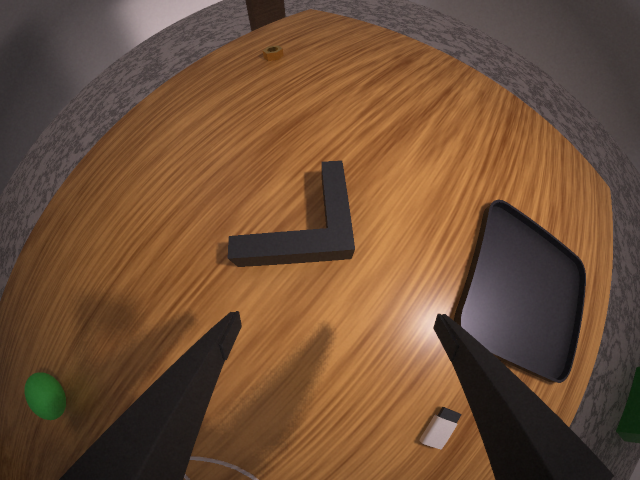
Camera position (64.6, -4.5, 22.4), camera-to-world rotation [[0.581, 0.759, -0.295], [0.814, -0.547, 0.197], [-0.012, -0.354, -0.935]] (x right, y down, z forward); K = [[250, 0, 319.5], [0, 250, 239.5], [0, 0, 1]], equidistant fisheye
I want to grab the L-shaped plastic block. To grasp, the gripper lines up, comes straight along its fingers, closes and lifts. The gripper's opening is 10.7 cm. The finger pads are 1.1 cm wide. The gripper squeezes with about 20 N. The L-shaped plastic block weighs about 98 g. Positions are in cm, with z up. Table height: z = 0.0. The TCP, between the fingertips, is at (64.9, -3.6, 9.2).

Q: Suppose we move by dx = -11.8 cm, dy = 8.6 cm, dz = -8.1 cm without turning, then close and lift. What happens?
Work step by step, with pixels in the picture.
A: Open fingertips: (281, 177) and (383, 180)
Their height above the table: 1.1 cm
Way in: clear.
The fingers overlap it by 2.8 cm from their tips.
Width at the pads: 2.3 cm
Once gripped, the pads press on it head-on.
Weight: about 98 g
Center of mass: (309, 227)
The pads can hold that.
Answer: It's held firmly, and lifts cleanly.

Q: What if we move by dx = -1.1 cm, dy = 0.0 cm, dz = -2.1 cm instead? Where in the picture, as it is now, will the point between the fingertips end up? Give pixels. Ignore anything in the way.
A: (327, 310)

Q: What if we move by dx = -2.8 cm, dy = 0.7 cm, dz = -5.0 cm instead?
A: (320, 289)

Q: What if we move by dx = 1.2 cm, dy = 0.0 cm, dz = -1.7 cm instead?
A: (349, 340)

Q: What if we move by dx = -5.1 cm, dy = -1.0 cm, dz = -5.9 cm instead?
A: (285, 280)

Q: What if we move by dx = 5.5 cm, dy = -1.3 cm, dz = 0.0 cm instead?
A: (380, 414)

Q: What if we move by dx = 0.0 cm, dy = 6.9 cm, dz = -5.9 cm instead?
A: (403, 273)

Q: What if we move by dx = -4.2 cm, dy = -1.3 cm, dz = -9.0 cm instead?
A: (293, 296)
